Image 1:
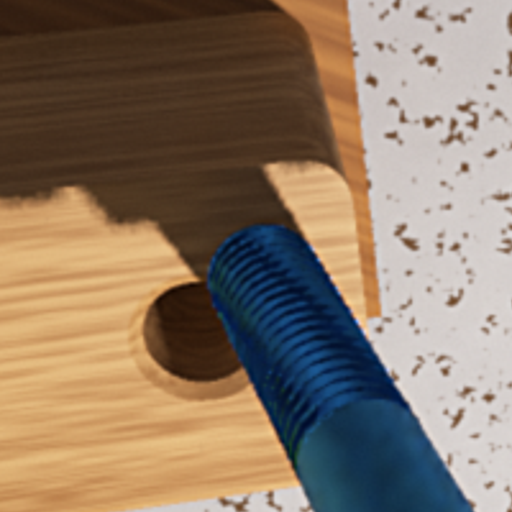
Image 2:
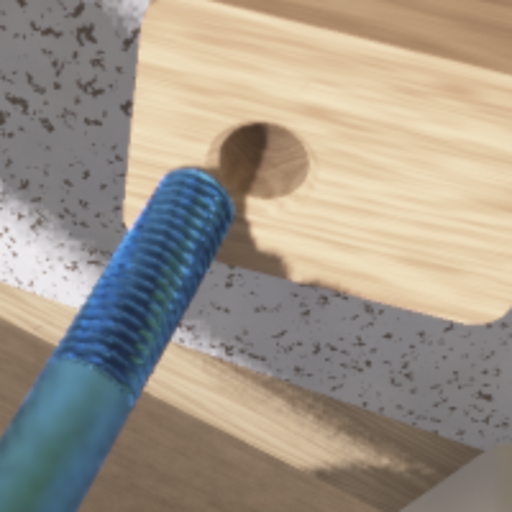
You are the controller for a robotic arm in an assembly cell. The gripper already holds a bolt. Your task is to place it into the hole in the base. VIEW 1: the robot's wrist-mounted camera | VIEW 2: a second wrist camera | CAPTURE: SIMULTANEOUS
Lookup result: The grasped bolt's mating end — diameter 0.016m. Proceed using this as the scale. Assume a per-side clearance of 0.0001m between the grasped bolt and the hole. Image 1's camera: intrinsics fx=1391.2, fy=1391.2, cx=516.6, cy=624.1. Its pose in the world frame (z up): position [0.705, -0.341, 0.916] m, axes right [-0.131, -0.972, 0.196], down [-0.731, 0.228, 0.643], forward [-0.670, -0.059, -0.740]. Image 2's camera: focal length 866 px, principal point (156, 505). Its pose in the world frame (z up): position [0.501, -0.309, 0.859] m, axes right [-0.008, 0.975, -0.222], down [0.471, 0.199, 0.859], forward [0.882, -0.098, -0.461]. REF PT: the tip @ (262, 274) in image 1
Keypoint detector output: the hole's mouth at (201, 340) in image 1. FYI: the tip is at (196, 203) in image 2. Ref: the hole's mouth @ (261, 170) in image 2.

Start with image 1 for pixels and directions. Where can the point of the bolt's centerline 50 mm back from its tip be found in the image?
(367, 468)
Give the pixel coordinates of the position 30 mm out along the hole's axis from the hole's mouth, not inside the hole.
(207, 456)
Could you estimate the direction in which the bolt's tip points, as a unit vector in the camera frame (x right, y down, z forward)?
[-0.37, -0.62, 0.70]
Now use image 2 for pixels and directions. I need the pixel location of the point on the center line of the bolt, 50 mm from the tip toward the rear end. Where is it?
(80, 402)
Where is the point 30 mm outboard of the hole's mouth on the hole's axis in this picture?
(230, 297)
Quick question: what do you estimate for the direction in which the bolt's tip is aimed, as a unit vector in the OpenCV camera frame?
[0.39, -0.80, 0.46]
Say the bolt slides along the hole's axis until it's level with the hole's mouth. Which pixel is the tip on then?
(197, 197)
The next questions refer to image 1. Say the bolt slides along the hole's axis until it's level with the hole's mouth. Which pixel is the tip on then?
(261, 270)
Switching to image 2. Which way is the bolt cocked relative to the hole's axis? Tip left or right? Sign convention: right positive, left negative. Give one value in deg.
+10.2
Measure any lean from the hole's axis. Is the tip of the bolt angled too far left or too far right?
Too far right
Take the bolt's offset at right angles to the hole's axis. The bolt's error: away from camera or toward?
Away from the camera.
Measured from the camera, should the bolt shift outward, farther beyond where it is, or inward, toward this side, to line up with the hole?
Inward
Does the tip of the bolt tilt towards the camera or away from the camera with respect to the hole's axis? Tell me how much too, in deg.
Away, 0.5°
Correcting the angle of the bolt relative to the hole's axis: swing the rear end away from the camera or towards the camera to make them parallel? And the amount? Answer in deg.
Away, 0.5°
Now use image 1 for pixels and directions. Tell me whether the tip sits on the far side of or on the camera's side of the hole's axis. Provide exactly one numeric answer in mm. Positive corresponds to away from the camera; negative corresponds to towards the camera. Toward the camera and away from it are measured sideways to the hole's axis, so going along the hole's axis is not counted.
-10.4
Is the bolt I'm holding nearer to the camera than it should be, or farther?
It's nearer than it should be.
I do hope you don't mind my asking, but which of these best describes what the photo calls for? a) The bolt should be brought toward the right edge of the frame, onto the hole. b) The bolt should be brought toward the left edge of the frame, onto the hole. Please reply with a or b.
b
